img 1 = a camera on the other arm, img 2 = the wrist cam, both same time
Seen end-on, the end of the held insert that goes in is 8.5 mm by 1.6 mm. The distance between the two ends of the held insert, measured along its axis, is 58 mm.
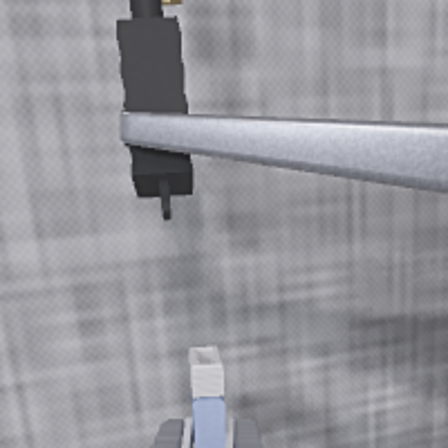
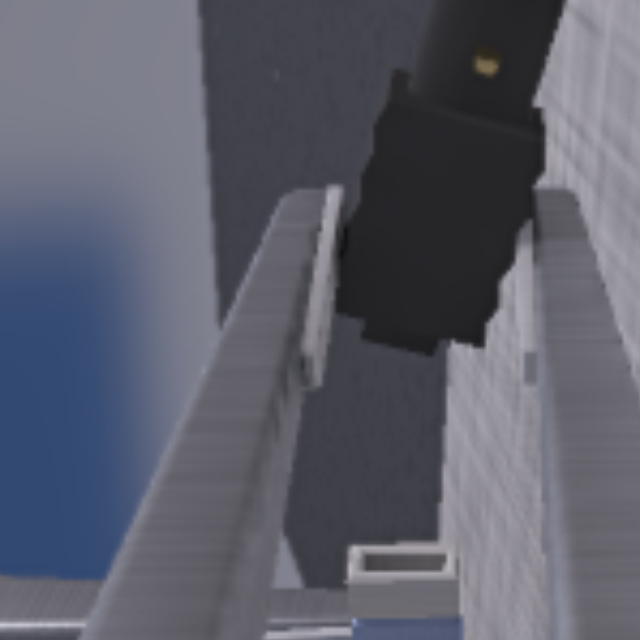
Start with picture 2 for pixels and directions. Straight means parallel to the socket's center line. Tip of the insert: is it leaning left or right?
Left.
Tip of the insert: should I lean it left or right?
Right.
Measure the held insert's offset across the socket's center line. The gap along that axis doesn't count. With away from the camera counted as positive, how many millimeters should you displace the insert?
-5.7 mm
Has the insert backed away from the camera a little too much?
Yes
